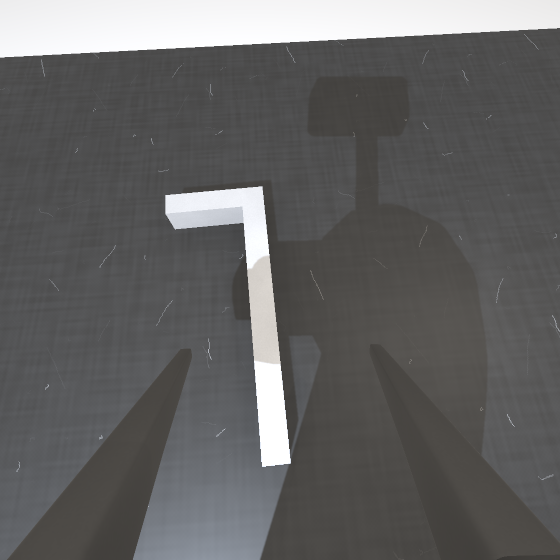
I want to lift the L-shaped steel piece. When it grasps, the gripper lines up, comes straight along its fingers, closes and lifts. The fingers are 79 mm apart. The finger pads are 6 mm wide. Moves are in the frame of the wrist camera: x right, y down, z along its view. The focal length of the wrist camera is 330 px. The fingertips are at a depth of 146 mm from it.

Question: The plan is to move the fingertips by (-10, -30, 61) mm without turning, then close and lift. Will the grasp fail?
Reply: No.
